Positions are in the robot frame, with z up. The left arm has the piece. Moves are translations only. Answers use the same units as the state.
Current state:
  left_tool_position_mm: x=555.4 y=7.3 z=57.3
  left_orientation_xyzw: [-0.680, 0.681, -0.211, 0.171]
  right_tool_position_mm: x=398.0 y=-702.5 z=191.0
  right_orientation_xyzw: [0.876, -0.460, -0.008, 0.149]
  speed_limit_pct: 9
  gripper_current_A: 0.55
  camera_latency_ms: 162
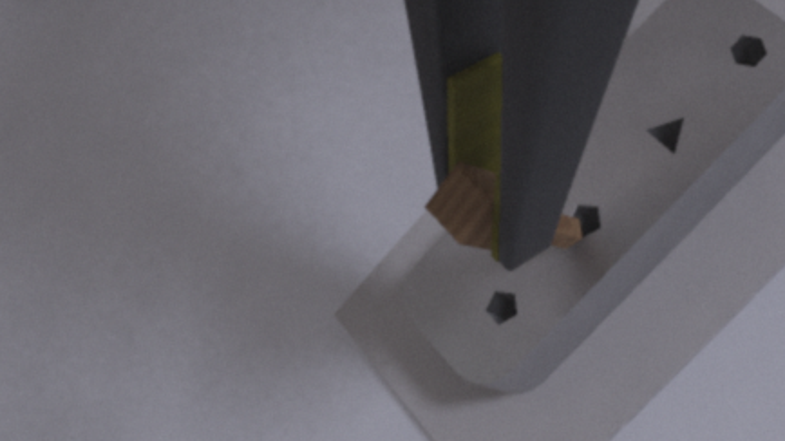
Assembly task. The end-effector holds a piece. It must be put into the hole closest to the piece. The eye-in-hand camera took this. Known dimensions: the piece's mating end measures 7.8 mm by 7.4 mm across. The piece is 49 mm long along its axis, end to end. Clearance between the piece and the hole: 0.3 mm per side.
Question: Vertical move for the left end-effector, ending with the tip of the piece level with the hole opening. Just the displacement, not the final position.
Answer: x=0.0 y=0.0 z=-1.6
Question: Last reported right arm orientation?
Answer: [0.876, -0.460, -0.008, 0.149]
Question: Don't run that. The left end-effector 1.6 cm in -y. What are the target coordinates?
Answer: x=555.4 y=-8.7 z=57.3
